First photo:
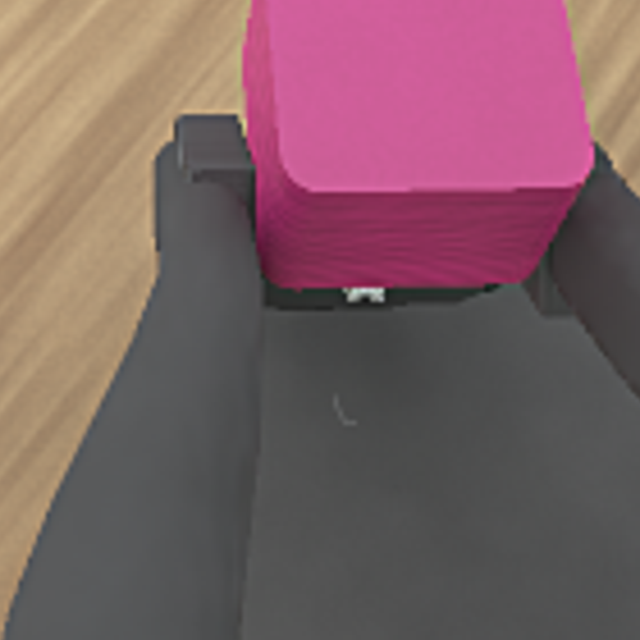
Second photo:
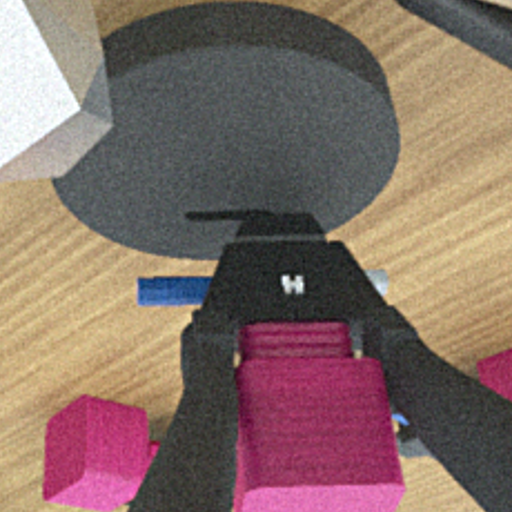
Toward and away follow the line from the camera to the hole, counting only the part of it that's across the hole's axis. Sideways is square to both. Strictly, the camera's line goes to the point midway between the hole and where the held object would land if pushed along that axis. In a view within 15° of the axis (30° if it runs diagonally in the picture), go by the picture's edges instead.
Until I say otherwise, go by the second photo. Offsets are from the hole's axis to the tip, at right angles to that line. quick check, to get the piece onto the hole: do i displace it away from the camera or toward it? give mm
away from the camera, 1 mm
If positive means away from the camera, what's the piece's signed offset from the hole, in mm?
-1 mm
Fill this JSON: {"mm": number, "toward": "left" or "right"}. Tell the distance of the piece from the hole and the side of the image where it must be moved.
{"mm": 10, "toward": "left"}
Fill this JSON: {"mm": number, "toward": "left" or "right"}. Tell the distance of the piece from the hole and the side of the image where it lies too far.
{"mm": 10, "toward": "right"}
